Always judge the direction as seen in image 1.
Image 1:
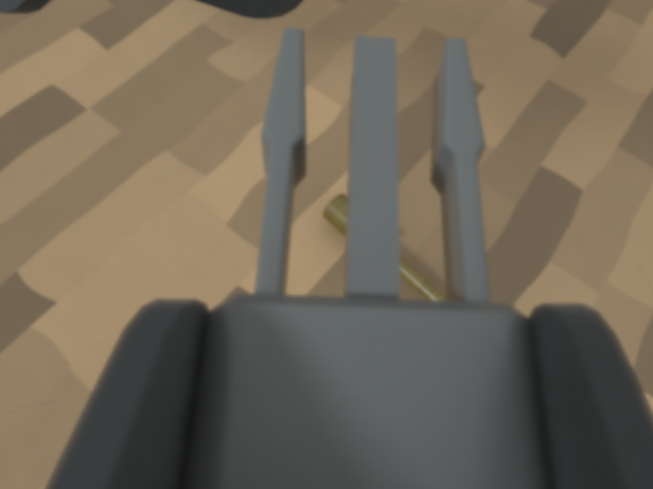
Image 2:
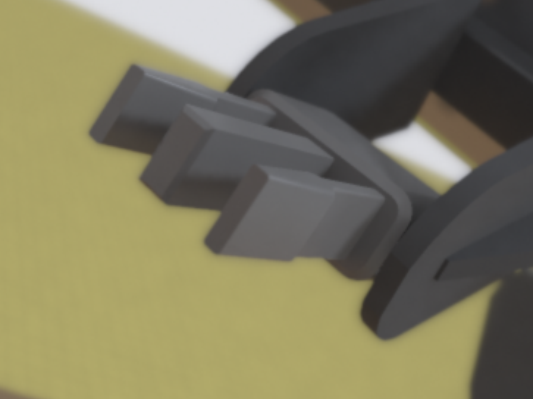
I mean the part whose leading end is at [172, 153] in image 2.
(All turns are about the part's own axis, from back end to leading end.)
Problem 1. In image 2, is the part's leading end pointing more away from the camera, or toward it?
toward
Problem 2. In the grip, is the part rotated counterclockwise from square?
no
